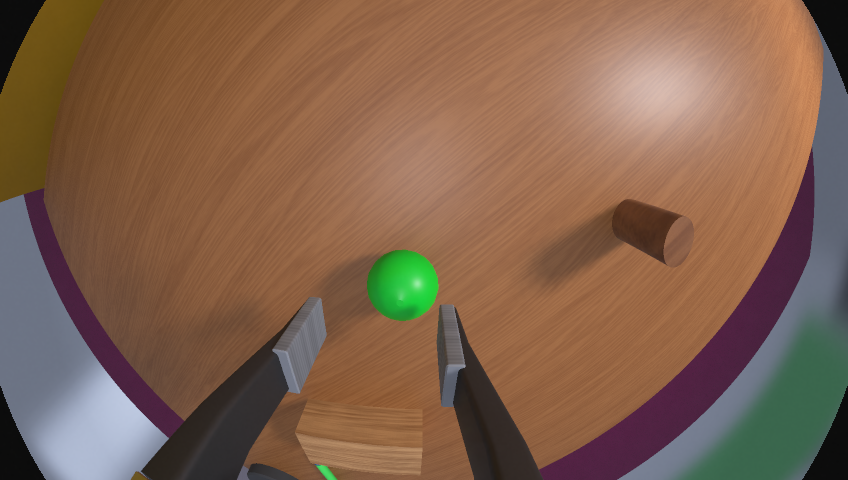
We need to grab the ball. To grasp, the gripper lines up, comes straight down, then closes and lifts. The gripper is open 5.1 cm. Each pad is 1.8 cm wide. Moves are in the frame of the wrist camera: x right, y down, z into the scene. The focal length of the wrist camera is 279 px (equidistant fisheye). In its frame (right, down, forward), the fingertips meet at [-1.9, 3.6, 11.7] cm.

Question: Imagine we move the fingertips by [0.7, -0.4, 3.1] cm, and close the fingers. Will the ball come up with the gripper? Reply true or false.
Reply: true

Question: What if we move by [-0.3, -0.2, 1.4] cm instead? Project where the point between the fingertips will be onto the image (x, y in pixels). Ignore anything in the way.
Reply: [377, 310]

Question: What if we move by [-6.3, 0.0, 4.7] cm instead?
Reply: [295, 295]

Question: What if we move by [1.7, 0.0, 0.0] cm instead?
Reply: [419, 322]

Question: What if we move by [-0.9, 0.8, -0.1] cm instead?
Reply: [360, 339]

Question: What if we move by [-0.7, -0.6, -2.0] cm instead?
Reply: [352, 322]

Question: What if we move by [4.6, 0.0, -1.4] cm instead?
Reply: [492, 331]

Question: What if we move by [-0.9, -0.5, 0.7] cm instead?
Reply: [362, 307]
